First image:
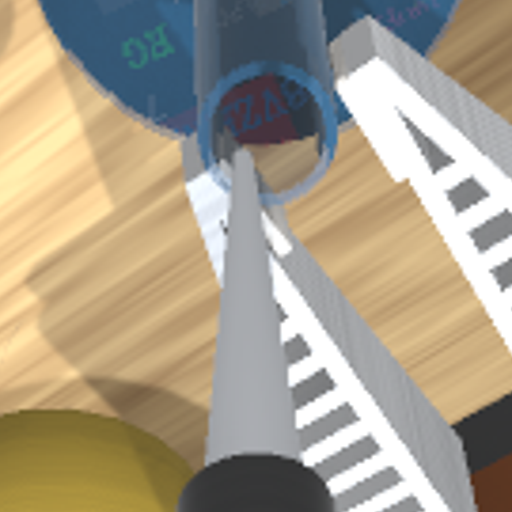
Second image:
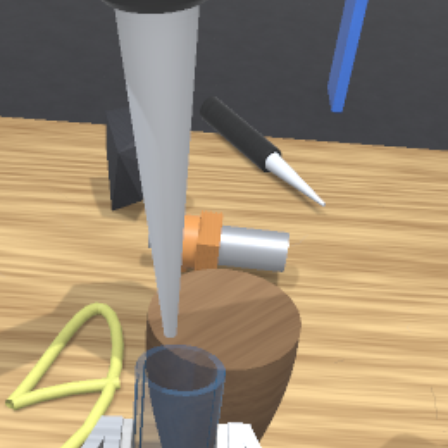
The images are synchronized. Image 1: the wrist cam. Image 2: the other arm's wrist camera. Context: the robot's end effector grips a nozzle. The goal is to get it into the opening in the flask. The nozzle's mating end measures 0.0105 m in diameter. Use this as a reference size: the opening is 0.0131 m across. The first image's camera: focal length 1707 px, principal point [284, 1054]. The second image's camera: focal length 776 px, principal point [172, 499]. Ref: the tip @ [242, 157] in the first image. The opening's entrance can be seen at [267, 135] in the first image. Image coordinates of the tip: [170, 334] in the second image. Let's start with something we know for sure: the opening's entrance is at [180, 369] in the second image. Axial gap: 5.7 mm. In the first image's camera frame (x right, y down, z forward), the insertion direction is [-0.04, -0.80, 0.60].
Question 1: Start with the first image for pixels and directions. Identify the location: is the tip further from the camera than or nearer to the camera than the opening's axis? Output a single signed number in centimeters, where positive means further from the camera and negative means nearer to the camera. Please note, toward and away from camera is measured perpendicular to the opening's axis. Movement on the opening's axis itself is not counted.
-0.05

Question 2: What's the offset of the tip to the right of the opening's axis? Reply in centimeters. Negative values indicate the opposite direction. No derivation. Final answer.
-0.29

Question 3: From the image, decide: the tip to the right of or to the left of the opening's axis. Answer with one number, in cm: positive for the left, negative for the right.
0.29

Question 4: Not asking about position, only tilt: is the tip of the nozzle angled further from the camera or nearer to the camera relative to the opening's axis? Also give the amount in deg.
Nearer, 10°

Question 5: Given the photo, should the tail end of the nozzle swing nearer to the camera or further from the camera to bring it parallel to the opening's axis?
Nearer

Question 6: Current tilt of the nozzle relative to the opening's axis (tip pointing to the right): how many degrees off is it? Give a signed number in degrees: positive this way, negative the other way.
1

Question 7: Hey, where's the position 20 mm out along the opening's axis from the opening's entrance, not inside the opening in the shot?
[274, 227]

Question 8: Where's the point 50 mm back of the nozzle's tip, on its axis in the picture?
[255, 493]

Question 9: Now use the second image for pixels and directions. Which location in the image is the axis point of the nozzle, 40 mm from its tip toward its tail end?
[160, 92]

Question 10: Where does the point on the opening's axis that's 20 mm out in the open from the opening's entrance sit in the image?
[190, 262]

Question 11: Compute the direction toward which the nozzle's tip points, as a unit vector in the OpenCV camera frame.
[0.03, 0.62, 0.78]

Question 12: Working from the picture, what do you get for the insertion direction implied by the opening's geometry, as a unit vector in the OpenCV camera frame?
[-0.07, 0.72, 0.69]

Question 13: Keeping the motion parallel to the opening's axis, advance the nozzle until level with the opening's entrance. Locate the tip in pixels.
[168, 361]

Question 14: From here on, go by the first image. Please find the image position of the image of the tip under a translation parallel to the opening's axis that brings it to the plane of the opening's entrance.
[241, 133]
